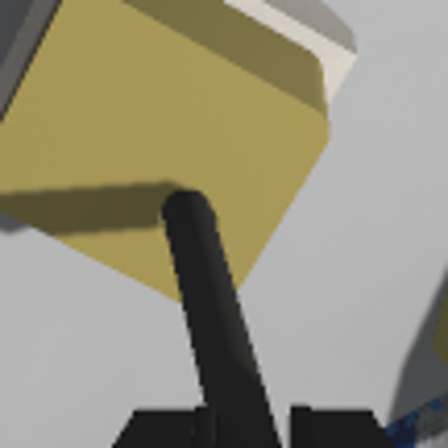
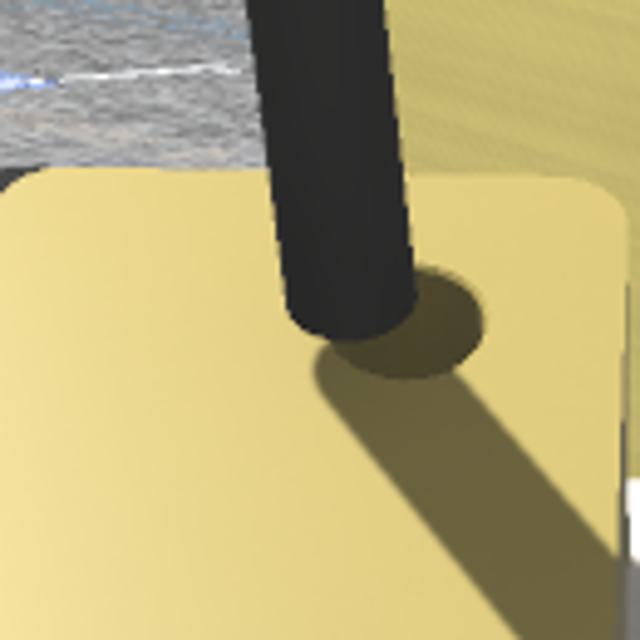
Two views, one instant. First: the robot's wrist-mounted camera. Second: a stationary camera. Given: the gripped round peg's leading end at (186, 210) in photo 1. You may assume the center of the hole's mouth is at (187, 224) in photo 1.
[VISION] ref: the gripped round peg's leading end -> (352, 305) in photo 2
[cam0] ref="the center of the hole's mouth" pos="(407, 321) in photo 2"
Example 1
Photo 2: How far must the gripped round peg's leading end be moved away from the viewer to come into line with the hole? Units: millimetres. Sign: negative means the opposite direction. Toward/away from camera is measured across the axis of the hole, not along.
1.3
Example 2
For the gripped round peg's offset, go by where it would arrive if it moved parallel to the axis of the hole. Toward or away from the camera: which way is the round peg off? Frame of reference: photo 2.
Toward the camera
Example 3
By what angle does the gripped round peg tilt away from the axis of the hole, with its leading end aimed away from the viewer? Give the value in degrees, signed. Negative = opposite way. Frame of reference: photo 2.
-7
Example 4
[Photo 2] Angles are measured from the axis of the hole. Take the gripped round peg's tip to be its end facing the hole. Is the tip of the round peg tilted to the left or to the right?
The tip is tilted to the right.
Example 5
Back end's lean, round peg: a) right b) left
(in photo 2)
b
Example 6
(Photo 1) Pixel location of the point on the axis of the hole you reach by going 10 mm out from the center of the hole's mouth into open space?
(185, 251)
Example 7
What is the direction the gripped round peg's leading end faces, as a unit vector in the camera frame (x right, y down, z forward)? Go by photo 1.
[-0.13, -0.52, 0.84]
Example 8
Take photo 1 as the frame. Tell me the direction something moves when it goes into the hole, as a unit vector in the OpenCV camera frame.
[0.00, -0.52, 0.85]
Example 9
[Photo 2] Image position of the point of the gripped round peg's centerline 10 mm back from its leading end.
(334, 160)
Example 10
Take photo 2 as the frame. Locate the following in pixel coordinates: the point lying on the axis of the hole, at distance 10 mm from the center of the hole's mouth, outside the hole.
(401, 191)
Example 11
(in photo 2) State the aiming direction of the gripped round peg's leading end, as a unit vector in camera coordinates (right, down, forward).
[0.20, 0.79, 0.57]
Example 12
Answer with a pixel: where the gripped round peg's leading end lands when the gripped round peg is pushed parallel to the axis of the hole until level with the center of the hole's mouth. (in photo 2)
(354, 341)
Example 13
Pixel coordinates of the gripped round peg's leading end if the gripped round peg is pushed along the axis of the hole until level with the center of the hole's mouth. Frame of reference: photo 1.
(187, 203)
